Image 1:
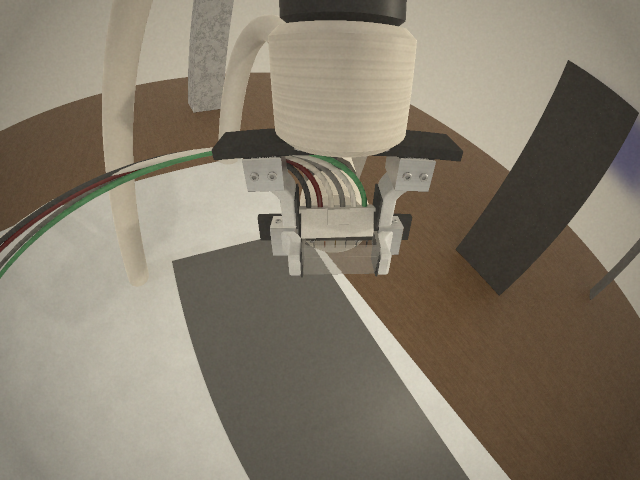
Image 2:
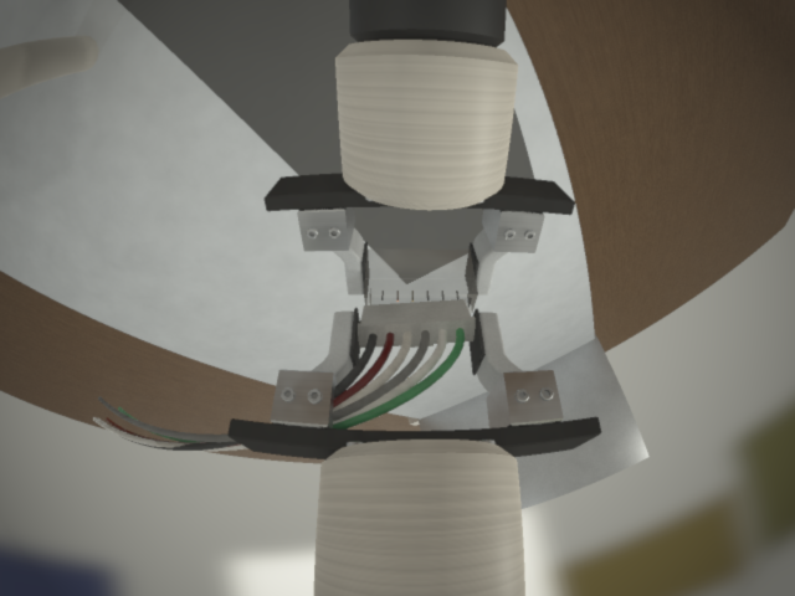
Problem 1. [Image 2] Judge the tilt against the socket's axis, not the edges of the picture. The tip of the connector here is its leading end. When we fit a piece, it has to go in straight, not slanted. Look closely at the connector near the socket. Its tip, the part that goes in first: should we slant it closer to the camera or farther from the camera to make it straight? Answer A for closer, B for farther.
A

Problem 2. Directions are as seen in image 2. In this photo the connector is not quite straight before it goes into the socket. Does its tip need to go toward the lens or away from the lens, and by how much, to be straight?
Toward the lens, 27°

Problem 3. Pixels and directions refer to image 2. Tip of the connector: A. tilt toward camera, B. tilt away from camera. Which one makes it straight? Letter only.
A

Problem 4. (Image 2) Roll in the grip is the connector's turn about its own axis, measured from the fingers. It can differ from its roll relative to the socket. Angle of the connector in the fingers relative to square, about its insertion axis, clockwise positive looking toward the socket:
-4°

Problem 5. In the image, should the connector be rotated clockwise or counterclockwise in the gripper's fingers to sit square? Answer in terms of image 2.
clockwise

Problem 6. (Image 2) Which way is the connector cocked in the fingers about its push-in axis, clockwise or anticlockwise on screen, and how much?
anticlockwise, 4°

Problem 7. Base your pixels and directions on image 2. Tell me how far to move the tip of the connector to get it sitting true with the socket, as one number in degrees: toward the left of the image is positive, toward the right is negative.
-2°

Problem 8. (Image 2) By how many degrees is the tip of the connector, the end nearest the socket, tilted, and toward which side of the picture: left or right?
2° to the left

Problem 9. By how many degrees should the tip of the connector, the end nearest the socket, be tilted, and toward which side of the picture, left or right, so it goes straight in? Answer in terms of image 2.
2° to the right

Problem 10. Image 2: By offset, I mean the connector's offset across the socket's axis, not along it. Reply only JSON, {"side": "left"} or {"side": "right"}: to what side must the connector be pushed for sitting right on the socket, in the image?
{"side": "right"}

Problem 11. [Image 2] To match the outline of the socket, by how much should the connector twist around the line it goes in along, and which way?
Clockwise, 4°.

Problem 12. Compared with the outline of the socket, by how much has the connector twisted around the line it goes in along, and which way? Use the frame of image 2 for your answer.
Anticlockwise, 4°.

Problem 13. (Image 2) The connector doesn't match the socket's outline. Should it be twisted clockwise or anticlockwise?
clockwise
